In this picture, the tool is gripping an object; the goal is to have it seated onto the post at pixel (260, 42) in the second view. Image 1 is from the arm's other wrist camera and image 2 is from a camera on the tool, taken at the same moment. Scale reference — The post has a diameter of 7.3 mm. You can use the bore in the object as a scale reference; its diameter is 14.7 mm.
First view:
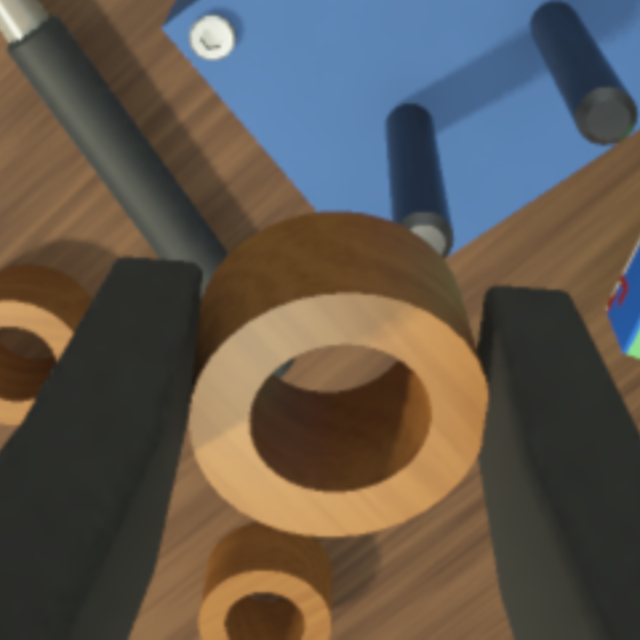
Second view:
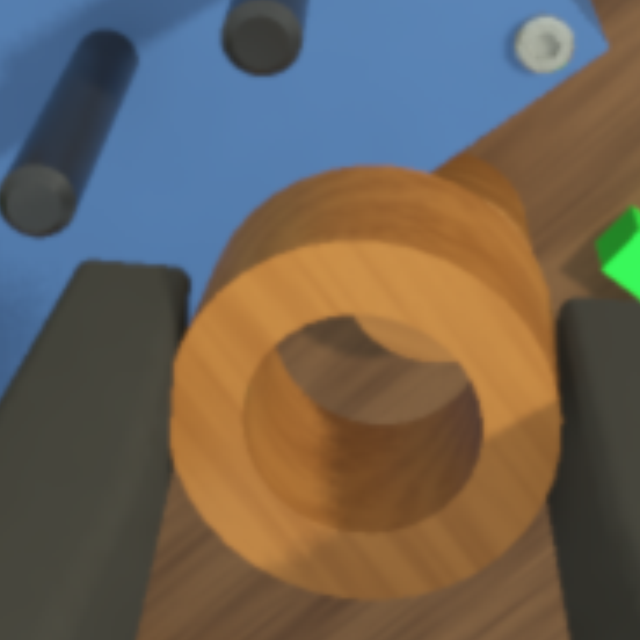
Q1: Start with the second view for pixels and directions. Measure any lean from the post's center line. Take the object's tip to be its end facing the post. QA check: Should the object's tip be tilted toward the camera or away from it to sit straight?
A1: The tip should be tilted 3.5° toward the camera.

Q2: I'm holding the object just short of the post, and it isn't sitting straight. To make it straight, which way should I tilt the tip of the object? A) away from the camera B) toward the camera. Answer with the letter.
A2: B

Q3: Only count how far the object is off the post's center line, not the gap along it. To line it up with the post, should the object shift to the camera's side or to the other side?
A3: the camera's side

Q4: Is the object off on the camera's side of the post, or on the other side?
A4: the other side
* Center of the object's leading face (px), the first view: [331, 325]
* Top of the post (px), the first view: [424, 243]
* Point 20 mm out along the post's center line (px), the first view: [435, 337]
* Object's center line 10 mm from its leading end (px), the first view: [338, 398]
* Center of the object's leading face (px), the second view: [378, 327]
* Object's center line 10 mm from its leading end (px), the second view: [365, 403]
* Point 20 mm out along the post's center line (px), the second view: [239, 137]
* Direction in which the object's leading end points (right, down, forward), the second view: [0.08, -0.22, 0.97]
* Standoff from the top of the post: 32.0 mm
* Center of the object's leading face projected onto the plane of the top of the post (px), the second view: [380, 136]
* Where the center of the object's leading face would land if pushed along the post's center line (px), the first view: [336, 175]

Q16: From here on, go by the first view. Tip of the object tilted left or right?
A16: Left

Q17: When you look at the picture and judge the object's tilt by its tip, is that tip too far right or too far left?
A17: The tip is too far left.
